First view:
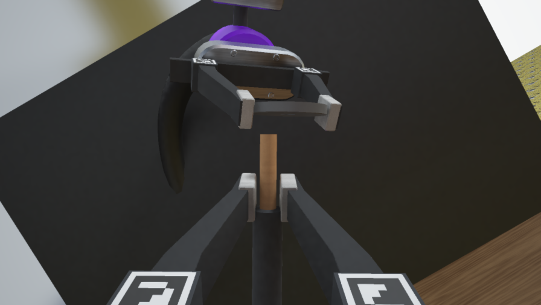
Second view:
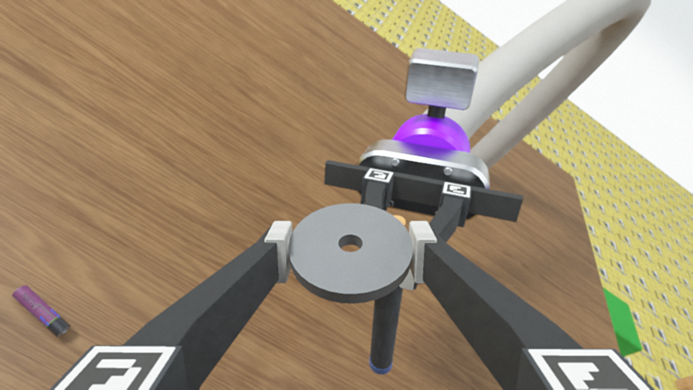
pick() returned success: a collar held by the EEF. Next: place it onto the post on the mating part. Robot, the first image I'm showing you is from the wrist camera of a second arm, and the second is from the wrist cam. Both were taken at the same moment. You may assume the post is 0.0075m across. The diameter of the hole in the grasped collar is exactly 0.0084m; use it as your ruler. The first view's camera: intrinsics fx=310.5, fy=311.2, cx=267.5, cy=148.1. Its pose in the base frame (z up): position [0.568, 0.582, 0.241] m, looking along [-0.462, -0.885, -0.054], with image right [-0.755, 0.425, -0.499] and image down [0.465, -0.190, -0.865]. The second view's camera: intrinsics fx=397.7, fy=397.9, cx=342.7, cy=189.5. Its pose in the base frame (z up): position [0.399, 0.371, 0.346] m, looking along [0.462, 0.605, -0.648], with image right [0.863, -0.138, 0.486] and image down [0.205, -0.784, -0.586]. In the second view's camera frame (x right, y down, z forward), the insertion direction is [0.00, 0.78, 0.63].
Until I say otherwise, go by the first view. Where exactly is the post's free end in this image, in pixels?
(268, 134)
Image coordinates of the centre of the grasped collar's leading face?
(287, 114)
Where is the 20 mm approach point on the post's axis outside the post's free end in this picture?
(268, 89)
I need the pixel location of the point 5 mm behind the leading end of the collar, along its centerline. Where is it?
(288, 105)
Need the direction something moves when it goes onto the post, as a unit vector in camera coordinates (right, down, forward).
[-0.01, 1.00, 0.04]
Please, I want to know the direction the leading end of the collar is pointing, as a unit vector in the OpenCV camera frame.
[-0.02, 1.00, 0.05]
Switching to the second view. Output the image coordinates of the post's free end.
(396, 221)
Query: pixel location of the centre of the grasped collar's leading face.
(350, 253)
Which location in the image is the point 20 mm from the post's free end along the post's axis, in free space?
(400, 184)
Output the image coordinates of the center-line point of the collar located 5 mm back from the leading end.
(350, 243)
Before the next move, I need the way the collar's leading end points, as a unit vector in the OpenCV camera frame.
[0.01, 0.79, 0.62]
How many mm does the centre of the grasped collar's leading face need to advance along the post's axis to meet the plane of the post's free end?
11.1 mm
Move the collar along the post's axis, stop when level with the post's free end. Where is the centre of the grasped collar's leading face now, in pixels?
(350, 273)
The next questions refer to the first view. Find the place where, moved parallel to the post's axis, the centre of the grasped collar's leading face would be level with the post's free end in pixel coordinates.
(287, 134)
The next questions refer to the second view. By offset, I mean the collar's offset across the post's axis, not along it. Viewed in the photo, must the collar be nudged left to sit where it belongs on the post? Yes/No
No
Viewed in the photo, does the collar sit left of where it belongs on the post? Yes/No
Yes
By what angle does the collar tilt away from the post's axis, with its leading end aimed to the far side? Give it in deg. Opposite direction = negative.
-1
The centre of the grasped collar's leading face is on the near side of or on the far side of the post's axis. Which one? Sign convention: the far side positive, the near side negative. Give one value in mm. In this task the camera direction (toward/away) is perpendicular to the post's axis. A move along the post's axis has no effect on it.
-30.4
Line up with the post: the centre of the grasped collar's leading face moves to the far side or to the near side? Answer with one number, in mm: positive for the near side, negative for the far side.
-30.4
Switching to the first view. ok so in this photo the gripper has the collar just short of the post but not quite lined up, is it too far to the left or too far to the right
too far to the right
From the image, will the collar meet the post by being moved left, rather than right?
Yes
